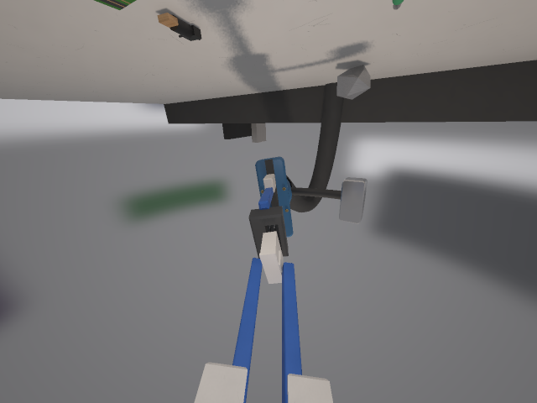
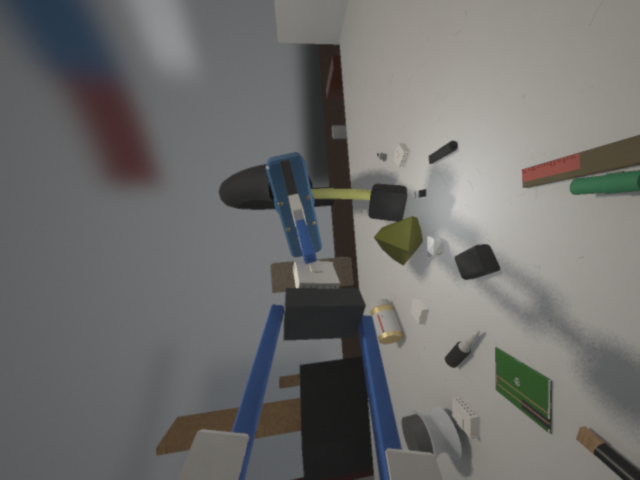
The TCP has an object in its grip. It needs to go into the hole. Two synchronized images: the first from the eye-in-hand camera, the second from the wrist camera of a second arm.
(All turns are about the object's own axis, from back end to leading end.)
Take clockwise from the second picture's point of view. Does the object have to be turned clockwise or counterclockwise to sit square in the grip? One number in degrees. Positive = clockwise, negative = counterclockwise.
-20

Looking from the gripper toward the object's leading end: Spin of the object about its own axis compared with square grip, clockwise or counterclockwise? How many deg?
20° counterclockwise

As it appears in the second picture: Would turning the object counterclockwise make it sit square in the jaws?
yes
